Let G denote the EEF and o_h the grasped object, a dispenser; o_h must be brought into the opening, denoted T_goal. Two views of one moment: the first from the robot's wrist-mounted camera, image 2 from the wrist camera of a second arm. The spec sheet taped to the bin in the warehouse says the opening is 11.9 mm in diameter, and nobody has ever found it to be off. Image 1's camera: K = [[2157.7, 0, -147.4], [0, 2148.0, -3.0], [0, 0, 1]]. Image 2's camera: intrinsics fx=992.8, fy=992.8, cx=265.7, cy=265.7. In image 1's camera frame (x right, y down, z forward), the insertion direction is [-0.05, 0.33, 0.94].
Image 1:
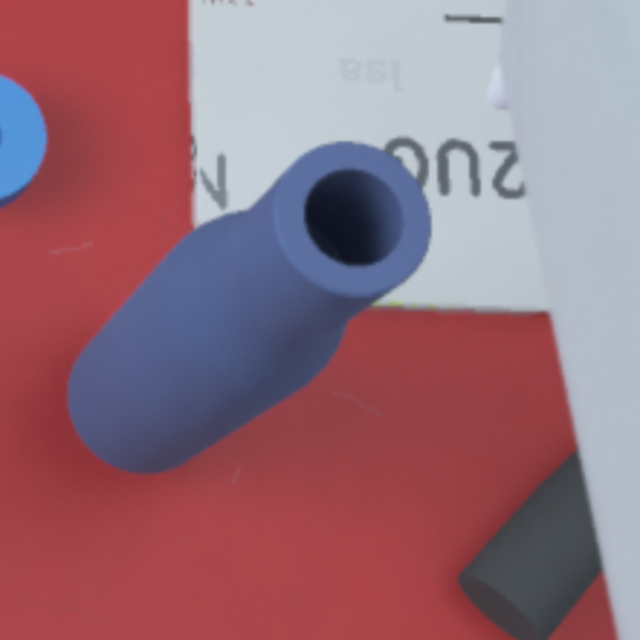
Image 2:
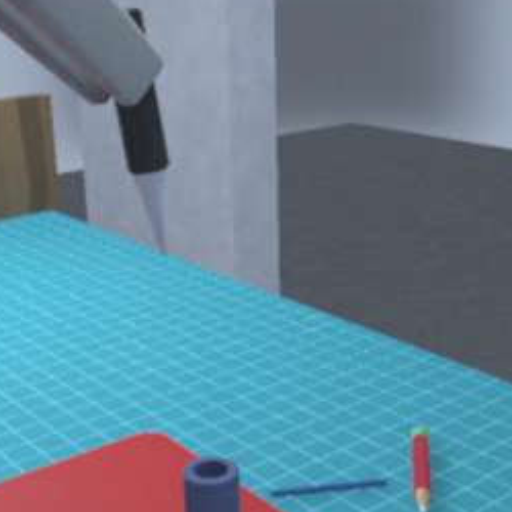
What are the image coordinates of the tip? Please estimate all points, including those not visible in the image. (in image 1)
(500, 97)
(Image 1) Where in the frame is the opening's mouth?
(353, 217)
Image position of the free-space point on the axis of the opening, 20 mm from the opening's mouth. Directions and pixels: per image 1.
(403, 174)
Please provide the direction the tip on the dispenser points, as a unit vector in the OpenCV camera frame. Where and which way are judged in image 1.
[0.04, 0.24, 0.97]
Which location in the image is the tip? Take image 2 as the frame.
(165, 255)
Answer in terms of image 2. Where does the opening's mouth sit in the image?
(210, 469)
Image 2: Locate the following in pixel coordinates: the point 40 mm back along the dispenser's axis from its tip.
(141, 128)
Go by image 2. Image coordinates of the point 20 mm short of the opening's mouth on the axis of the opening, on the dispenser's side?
(208, 415)
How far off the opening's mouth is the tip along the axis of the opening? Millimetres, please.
74.3 mm
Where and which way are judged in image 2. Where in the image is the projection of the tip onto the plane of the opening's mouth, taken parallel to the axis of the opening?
(177, 467)
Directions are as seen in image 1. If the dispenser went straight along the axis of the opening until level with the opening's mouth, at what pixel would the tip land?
(285, 279)
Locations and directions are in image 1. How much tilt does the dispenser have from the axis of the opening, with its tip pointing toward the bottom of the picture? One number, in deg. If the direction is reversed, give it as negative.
-5.2
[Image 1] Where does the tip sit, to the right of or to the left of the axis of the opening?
left
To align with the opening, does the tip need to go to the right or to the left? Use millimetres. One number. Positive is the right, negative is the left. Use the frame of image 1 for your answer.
8.7
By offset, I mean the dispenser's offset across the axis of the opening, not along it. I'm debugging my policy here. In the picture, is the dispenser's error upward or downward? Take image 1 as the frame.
Downward
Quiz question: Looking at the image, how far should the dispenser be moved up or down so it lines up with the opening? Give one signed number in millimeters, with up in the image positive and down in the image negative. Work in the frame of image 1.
+7.5 mm
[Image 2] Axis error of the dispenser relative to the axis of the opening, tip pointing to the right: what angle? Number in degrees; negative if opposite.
7.4
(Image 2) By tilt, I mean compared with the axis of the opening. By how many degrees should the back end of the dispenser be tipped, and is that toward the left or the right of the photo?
7.4°, toward the right.
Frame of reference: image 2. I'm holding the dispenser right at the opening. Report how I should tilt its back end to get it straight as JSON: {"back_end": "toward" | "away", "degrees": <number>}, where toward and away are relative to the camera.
{"back_end": "toward", "degrees": 1.8}
